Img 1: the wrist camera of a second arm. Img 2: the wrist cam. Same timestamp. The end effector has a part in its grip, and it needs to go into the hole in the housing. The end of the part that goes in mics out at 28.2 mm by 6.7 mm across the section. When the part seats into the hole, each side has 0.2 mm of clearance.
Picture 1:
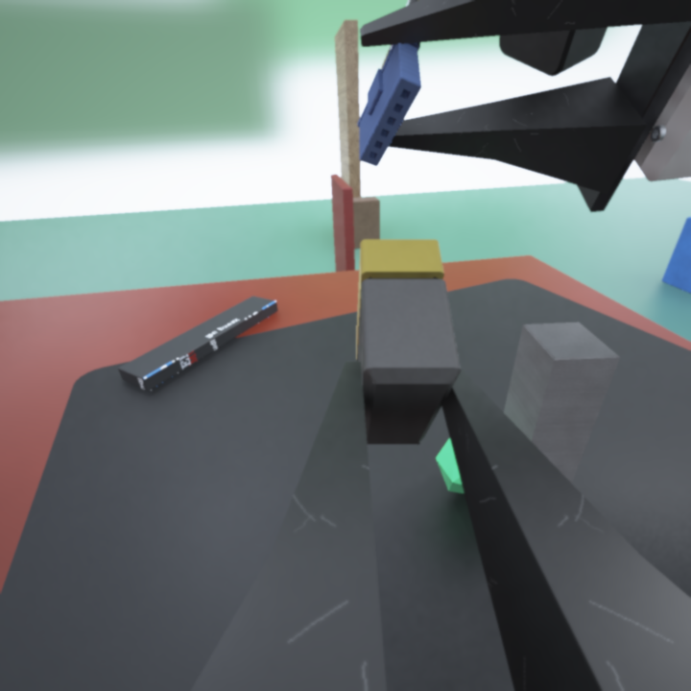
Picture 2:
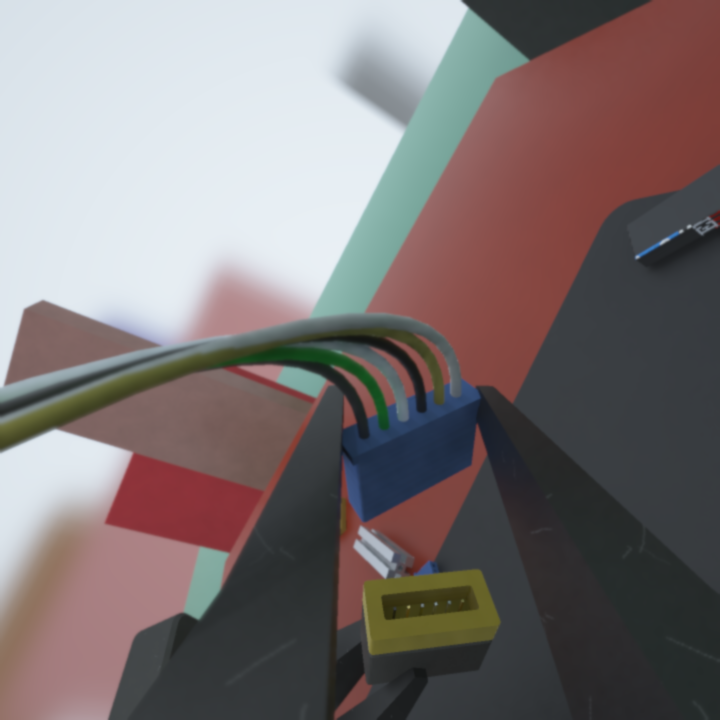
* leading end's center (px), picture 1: (387, 127)
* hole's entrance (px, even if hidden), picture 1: (390, 296)
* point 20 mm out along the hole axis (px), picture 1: (386, 240)
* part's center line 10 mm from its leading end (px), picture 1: (386, 106)
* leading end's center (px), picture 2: (412, 482)
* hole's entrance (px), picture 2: (429, 602)
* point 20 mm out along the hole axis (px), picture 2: (439, 563)
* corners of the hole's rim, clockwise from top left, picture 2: (380, 595), (471, 585), (480, 609), (384, 620)
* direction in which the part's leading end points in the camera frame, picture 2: [0.07, 0.83, 0.56]
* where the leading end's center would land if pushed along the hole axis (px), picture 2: (392, 611)
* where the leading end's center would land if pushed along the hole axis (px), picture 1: (402, 264)
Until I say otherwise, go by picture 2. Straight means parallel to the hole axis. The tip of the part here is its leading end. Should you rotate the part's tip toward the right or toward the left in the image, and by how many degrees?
Toward the left, 5°
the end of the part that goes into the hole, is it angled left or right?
right
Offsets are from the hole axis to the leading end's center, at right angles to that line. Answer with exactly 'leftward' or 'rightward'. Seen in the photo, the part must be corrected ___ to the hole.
rightward
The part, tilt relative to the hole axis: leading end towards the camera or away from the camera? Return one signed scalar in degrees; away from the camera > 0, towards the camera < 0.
3
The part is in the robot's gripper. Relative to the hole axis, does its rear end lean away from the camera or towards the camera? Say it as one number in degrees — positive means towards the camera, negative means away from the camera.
3
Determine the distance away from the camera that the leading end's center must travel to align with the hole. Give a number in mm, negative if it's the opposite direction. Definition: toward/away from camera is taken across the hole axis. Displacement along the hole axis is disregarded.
6.1
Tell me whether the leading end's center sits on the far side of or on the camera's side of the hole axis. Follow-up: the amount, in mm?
6.1 mm to the camera's side
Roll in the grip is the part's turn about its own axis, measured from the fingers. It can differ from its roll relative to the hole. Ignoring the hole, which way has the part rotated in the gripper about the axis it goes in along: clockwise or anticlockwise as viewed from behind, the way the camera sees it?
anticlockwise
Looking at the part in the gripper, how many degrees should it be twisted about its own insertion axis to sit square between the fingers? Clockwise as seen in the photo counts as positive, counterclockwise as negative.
28°
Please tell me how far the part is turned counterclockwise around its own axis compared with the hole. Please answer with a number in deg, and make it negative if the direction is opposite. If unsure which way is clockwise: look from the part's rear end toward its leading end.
22
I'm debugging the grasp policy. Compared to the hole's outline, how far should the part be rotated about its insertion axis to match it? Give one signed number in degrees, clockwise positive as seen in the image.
22°
